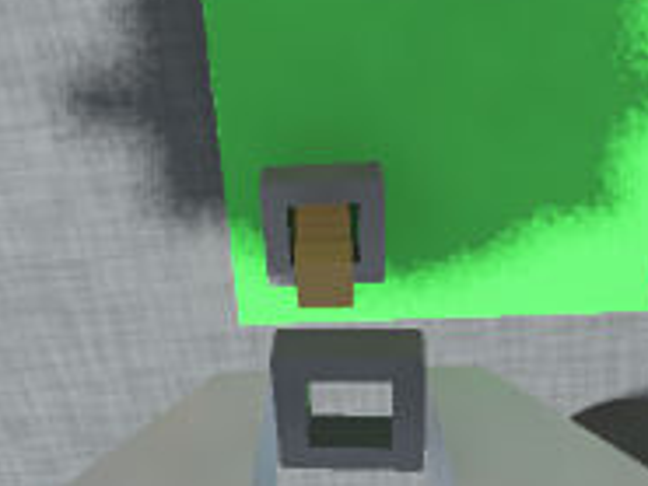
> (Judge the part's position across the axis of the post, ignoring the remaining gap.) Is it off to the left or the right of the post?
right
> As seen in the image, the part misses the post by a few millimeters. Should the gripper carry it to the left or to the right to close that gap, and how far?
To the left, 3.2 mm
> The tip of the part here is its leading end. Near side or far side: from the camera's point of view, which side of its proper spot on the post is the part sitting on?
Far side
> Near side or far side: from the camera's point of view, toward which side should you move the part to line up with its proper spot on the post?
Near side
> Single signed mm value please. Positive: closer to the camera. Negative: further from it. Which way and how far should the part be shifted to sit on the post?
5.4
